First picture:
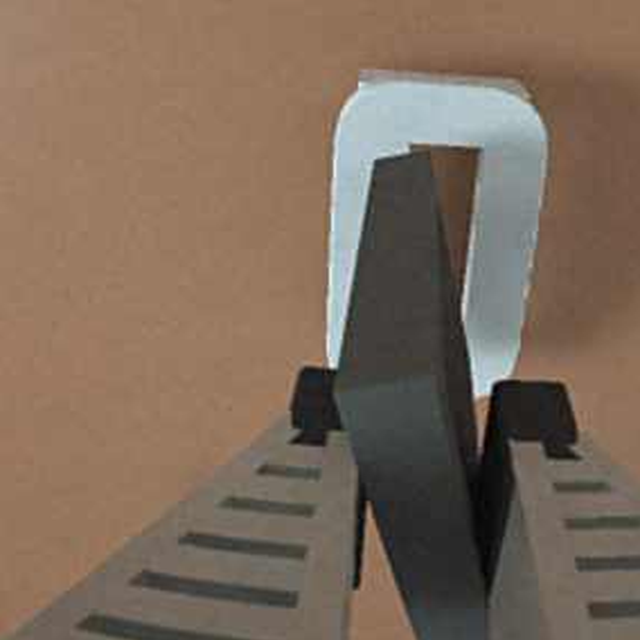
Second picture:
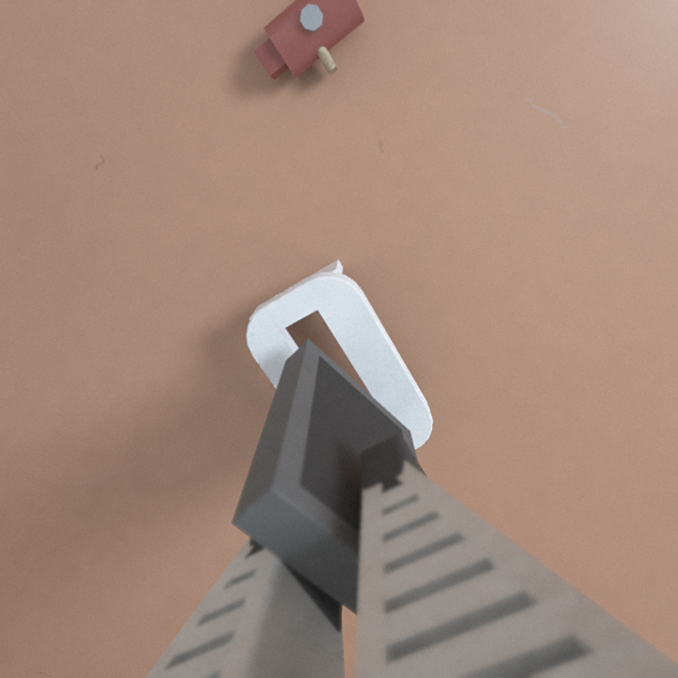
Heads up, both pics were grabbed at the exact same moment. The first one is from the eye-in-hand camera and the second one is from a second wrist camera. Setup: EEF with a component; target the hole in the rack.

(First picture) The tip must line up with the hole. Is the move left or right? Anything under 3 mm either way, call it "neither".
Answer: neither

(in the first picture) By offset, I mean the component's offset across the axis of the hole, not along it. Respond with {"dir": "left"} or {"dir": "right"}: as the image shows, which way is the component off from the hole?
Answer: {"dir": "left"}

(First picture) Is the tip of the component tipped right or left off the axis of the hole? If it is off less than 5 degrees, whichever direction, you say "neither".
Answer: neither

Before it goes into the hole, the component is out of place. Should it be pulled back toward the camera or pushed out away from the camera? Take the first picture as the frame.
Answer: Pushed out

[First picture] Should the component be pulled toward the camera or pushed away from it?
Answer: pushed

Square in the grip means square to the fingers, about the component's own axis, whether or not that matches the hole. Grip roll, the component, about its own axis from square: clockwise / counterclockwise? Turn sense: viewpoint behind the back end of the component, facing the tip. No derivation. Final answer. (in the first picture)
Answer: counterclockwise

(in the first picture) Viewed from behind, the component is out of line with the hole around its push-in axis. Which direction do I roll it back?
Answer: Clockwise
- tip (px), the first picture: [425, 265]
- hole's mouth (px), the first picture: [436, 264]
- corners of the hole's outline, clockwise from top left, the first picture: [409, 142], [485, 147], [459, 369], [392, 366]
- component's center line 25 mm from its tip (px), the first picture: [426, 338]
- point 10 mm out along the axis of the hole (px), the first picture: [439, 288]
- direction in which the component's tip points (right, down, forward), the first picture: [0.00, -0.34, 0.94]
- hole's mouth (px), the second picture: [338, 382]
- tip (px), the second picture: [349, 396]
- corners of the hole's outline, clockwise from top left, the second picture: [278, 331], [317, 309], [392, 429], [356, 446]
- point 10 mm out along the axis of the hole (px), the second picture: [336, 397]
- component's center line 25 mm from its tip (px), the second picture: [350, 441]
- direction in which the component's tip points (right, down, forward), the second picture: [0.00, -0.34, 0.94]
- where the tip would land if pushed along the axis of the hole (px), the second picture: [350, 385]
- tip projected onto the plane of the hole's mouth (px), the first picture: [423, 249]
